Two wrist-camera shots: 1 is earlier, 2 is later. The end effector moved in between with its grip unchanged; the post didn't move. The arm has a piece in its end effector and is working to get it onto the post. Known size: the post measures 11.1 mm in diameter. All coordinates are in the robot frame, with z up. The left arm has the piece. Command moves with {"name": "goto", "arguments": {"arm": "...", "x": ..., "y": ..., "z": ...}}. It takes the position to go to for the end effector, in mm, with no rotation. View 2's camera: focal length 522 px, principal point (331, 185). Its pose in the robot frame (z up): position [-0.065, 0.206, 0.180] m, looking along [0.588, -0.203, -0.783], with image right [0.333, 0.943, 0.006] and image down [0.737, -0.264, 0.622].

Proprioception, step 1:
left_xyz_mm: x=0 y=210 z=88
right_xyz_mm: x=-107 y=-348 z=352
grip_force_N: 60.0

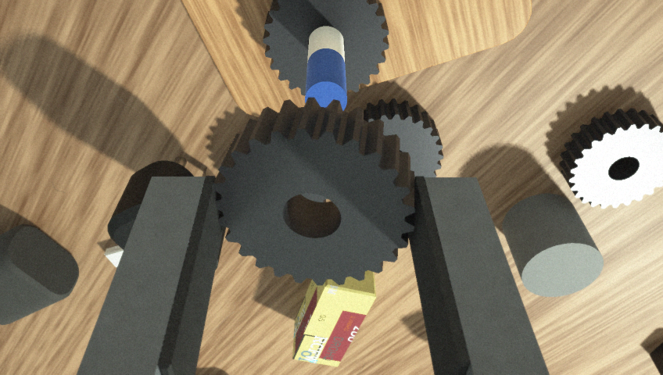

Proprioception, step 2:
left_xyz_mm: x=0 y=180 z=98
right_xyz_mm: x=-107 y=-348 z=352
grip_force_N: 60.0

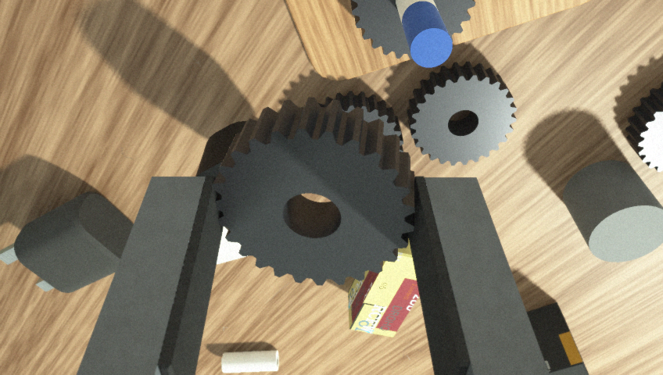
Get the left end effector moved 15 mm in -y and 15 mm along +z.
{"name": "goto", "arguments": {"arm": "left", "x": 0, "y": 165, "z": 113}}
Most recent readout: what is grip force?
60.0 N
